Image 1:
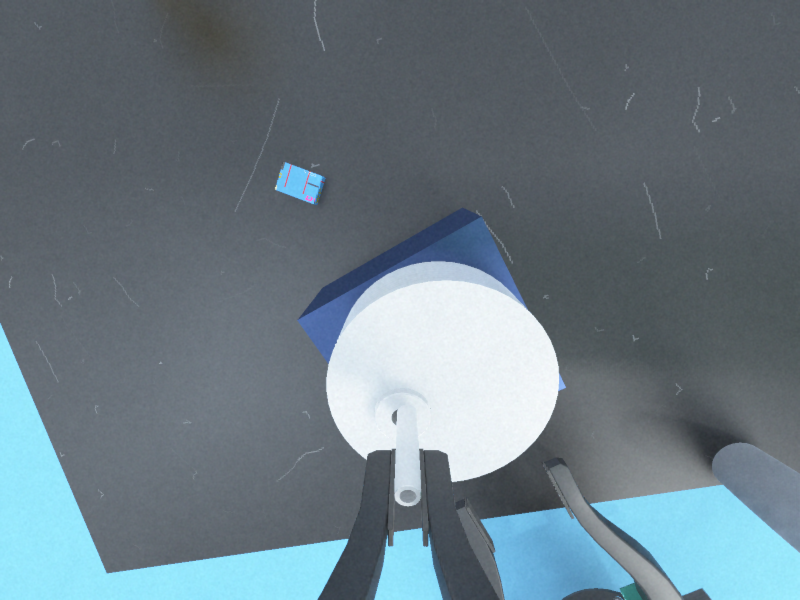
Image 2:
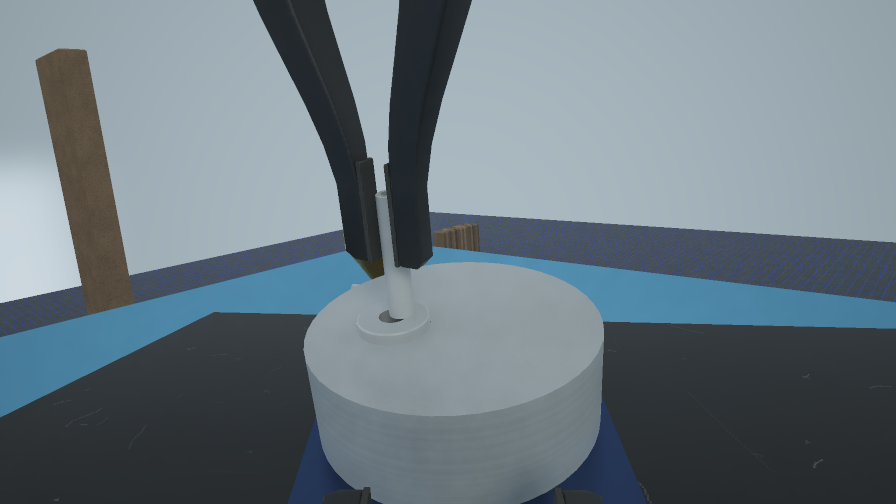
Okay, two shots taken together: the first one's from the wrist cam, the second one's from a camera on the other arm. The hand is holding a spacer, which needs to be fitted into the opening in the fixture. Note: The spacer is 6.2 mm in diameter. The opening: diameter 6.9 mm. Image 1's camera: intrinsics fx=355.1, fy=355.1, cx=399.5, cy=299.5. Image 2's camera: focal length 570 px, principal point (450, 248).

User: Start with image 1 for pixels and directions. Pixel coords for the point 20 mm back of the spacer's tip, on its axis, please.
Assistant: (407, 462)
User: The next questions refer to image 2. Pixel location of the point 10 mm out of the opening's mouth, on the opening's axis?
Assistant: (388, 278)
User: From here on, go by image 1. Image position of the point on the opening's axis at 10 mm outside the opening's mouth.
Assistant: (402, 440)
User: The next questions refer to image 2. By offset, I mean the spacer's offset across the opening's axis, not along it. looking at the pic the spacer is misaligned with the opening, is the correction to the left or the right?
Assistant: to the left
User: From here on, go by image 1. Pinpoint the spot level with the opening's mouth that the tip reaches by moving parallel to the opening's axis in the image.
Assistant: (407, 412)
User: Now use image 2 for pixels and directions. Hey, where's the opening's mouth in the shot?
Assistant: (393, 315)
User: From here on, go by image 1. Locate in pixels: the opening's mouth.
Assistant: (402, 418)
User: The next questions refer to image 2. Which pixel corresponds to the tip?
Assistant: (402, 312)
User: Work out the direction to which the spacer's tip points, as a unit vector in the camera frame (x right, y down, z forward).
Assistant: [0.07, 0.92, 0.38]
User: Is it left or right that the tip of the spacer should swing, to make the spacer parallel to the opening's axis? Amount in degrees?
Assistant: 0°
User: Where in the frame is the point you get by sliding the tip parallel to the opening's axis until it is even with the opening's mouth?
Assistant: (402, 313)
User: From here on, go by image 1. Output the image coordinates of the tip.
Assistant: (407, 413)
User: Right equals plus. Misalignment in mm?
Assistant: 1.4 mm
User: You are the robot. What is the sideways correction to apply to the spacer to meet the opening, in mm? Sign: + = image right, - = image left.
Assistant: -1.4 mm
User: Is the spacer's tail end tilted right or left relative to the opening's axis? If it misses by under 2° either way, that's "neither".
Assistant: neither
